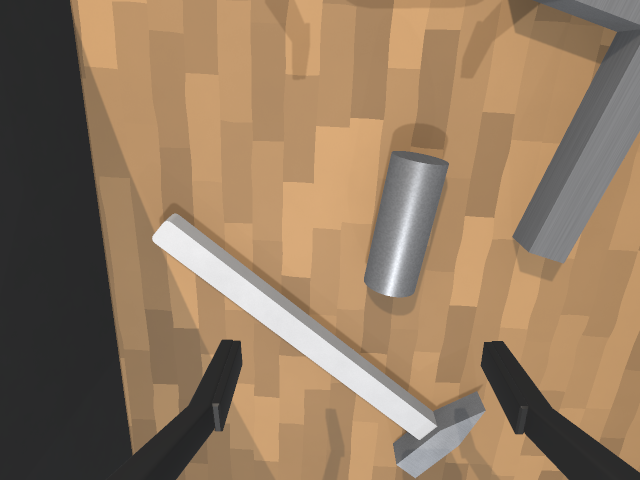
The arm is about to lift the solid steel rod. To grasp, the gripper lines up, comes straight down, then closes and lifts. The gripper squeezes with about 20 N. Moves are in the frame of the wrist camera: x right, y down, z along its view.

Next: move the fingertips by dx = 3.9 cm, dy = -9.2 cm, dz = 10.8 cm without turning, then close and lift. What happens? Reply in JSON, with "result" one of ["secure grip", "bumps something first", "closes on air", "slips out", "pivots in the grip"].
{"result": "closes on air"}

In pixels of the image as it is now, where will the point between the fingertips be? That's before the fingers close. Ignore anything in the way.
(412, 140)

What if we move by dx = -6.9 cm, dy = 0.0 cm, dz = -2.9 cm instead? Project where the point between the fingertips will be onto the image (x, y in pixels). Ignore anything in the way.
(102, 380)

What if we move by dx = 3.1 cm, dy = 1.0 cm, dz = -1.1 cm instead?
(470, 396)
